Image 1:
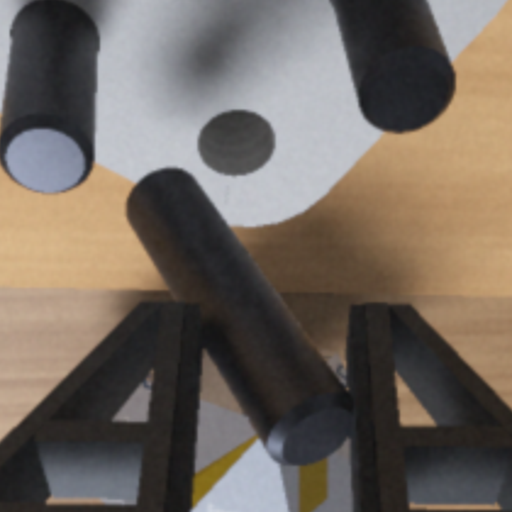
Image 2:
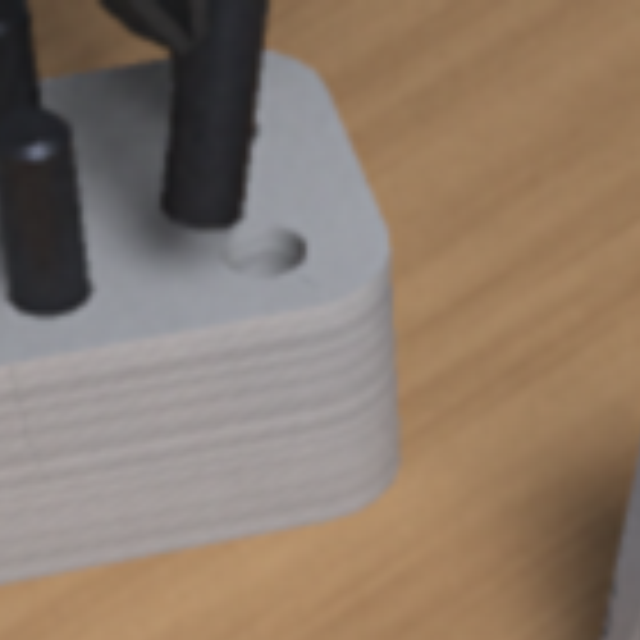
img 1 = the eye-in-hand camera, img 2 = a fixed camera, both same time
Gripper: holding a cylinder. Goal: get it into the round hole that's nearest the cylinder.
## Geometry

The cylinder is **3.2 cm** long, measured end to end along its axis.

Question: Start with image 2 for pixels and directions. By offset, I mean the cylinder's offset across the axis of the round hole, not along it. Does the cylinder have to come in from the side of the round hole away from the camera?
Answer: No

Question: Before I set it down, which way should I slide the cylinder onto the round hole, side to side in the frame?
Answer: Right

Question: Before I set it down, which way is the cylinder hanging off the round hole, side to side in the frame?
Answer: Left

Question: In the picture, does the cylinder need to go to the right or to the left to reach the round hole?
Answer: It needs to go to the right.

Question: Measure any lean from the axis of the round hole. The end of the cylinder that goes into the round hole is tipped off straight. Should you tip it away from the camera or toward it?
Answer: away

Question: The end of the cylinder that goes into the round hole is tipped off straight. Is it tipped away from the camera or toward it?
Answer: toward

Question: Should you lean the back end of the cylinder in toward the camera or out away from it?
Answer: toward

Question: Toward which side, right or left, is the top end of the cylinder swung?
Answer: right

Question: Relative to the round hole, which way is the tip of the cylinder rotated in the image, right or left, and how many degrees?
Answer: Left, 12 degrees

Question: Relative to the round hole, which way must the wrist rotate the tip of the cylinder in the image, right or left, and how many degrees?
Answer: Right, 12 degrees
